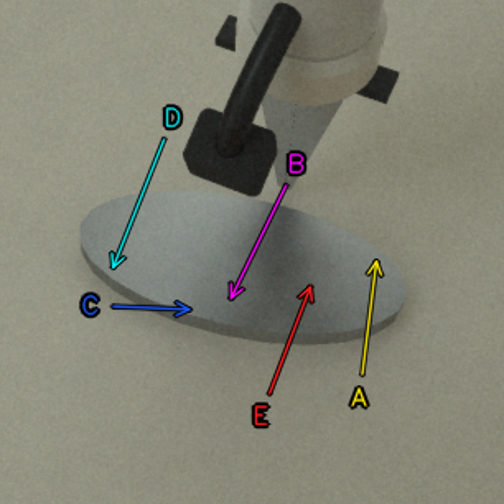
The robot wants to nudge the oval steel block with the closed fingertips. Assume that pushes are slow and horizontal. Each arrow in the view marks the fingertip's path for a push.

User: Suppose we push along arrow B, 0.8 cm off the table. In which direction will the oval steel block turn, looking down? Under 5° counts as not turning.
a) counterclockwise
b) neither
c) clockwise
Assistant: c
